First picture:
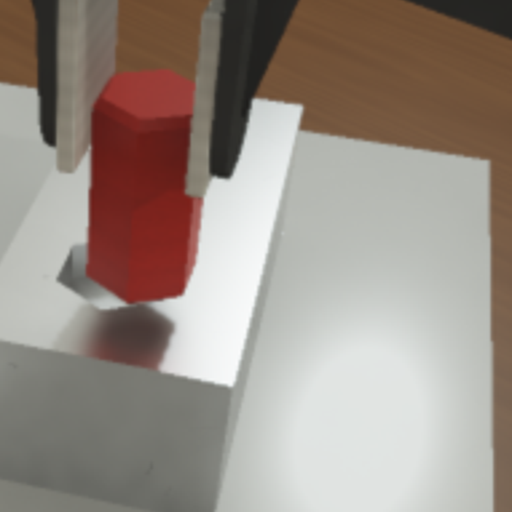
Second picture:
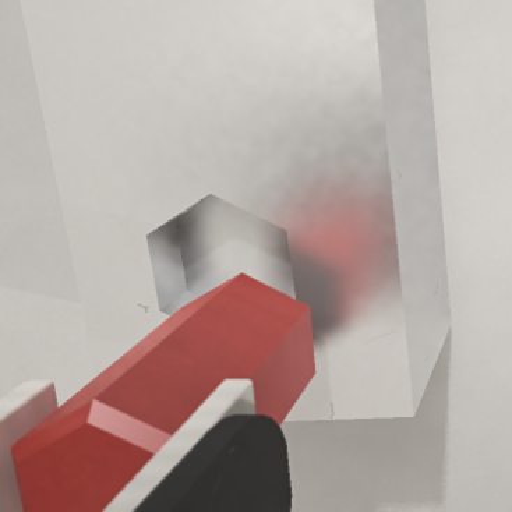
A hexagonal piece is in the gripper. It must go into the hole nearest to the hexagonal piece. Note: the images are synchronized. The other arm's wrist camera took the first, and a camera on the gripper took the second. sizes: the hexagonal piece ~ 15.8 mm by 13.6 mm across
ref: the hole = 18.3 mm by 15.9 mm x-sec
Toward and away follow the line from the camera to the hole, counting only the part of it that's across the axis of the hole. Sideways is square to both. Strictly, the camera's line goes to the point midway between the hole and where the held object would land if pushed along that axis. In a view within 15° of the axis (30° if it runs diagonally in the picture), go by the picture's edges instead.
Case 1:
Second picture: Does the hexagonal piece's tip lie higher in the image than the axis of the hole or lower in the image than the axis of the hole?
Lower
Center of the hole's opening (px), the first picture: (117,271)
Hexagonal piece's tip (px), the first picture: (141,275)
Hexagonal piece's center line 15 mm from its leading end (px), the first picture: (148,184)
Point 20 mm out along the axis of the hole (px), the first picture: (123,154)
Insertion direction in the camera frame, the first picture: [-0.04, 0.79, 0.62]
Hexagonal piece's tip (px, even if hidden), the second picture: (253,336)
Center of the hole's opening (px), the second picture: (222,271)
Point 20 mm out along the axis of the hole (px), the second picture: (122,347)
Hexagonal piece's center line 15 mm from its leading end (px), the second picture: (188,407)
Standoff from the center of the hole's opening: 4.8 mm
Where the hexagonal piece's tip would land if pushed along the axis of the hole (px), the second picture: (270,318)
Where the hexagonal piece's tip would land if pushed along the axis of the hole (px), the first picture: (139,302)
